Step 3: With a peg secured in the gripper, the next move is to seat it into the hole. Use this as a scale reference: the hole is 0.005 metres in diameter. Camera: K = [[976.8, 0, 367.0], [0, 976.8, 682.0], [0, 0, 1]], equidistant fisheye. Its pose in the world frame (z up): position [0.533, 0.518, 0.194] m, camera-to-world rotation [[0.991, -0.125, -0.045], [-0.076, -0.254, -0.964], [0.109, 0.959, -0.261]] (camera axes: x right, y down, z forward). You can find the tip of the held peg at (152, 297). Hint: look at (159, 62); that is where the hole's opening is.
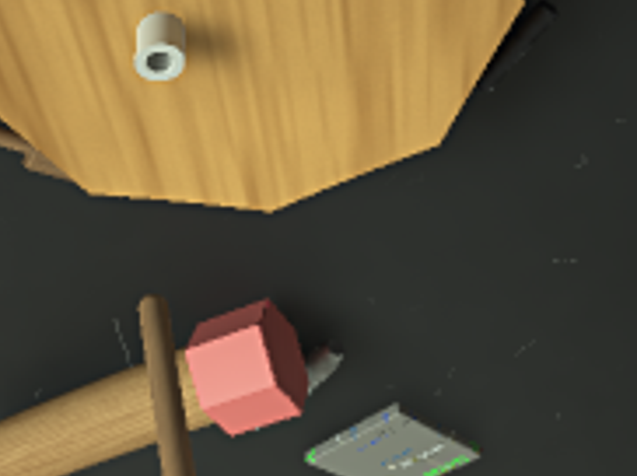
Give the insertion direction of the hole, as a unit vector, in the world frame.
[0.00, 0.00, -1.00]
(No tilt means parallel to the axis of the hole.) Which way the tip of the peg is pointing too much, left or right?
It points too much to the left.
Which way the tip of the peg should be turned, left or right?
It should be turned to the right.
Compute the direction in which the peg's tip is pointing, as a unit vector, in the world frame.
[-0.10, 0.06, -0.99]
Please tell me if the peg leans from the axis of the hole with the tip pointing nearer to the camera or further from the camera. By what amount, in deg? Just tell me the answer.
2° nearer
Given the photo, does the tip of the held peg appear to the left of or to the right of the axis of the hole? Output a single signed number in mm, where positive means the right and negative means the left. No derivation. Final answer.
-0.6
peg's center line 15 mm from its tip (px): (164, 379)
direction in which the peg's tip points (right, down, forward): [-0.21, -0.96, 0.20]
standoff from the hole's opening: 59.0 mm
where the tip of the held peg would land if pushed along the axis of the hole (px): (156, 60)
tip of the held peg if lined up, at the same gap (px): (155, 299)
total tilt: 7°
